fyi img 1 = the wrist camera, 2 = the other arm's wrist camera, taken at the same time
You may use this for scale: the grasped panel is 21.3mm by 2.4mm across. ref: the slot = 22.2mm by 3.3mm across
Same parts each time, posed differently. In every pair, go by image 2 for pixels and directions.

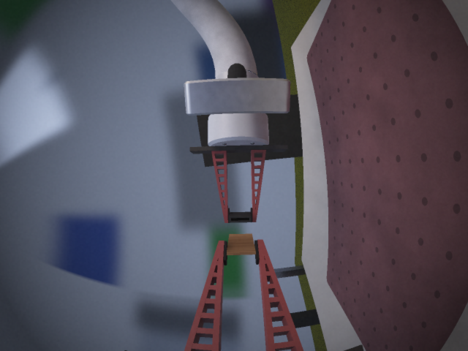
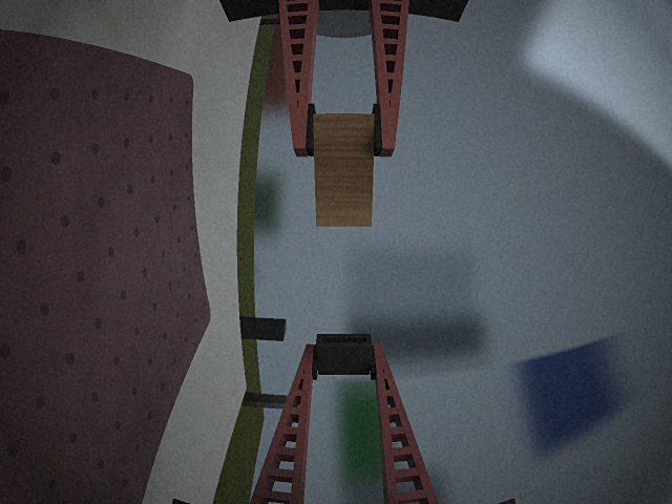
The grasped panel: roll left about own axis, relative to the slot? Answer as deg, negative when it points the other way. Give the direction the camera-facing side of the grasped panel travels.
0

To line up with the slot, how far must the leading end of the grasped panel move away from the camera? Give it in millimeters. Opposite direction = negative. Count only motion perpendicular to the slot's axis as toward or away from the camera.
0.0

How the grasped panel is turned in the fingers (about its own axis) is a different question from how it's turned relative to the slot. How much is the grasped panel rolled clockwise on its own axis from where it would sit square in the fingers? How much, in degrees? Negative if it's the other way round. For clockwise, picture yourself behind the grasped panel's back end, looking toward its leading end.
0
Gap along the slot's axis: 59.5 mm

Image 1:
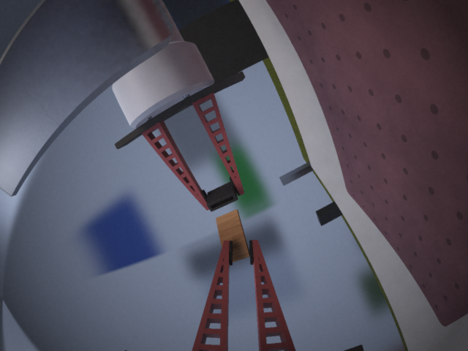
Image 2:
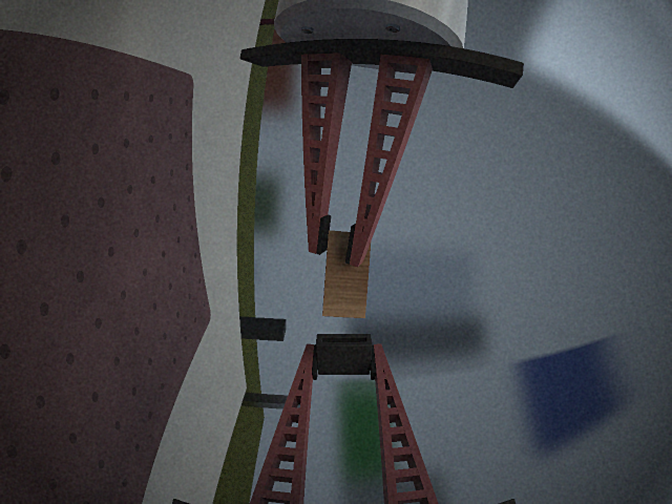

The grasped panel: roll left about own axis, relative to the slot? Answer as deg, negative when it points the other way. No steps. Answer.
-5

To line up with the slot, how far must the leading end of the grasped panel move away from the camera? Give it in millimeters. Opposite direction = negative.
-6.9

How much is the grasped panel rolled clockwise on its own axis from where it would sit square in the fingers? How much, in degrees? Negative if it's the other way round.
-24
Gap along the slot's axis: 8.9 mm

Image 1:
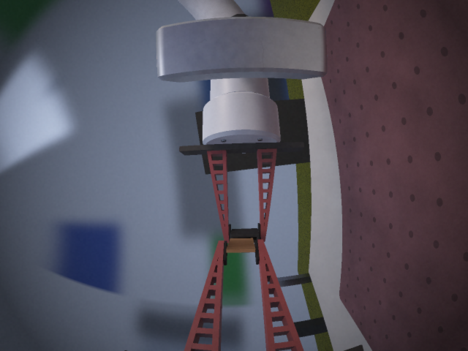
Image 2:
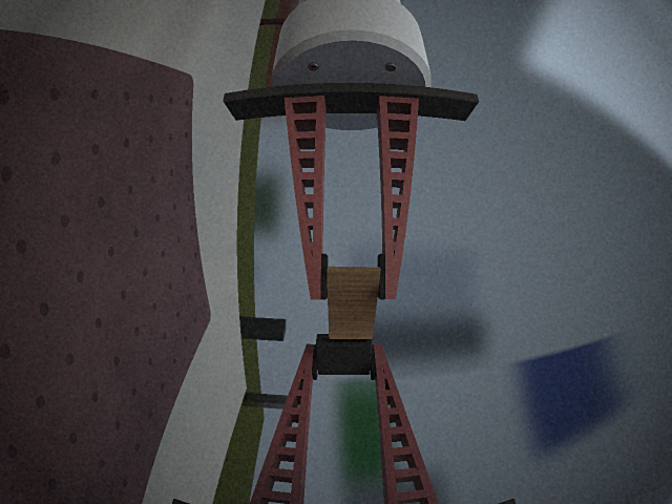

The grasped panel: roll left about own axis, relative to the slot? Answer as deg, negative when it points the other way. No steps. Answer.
1

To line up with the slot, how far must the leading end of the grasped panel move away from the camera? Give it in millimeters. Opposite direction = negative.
0.0

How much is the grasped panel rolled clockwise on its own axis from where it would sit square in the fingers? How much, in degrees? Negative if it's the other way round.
0
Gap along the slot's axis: 1.3 mm

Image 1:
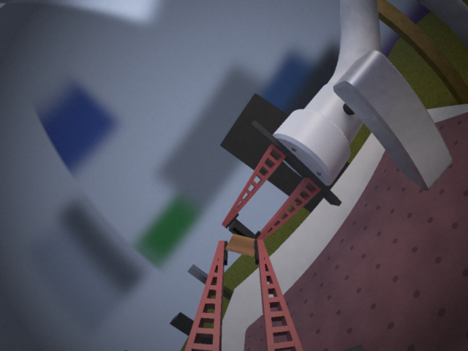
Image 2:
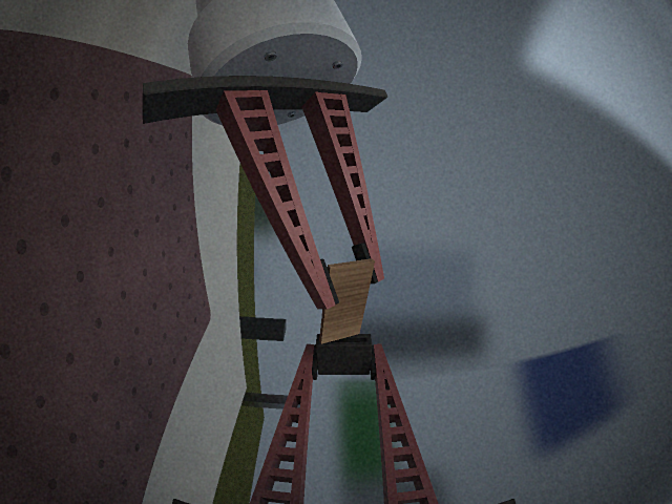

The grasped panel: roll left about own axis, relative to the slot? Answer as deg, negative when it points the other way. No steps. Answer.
-28

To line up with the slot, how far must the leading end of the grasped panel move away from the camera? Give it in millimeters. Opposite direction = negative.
0.0

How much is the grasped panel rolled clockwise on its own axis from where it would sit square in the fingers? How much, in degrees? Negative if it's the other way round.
15
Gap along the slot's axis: 1.4 mm

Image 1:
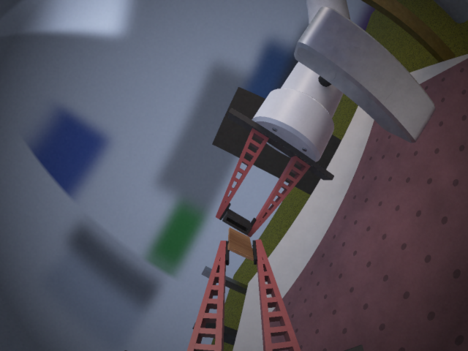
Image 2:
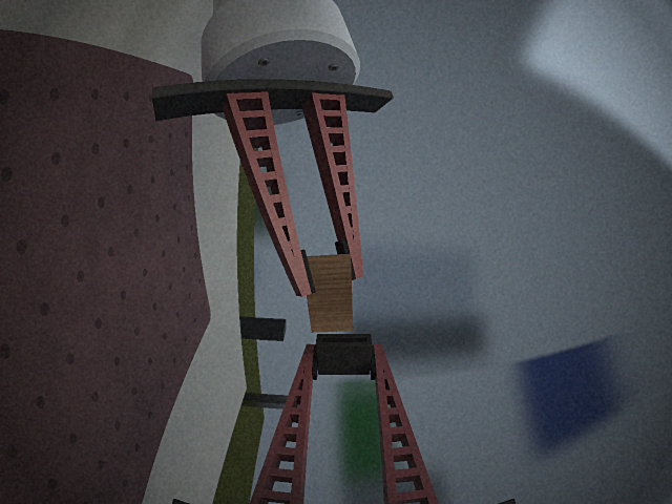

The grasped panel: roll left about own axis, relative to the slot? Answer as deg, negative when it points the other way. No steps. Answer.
-2

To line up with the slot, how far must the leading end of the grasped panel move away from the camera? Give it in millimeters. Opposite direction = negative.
-6.2

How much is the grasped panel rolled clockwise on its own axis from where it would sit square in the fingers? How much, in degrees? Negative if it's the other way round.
31
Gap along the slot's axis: 0.6 mm
